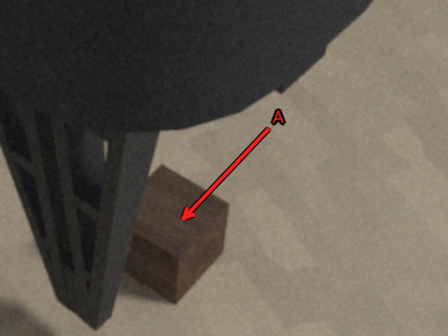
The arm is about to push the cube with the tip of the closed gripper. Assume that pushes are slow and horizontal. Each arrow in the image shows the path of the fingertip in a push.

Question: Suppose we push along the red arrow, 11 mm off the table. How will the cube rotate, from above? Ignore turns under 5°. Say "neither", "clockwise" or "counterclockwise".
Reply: neither
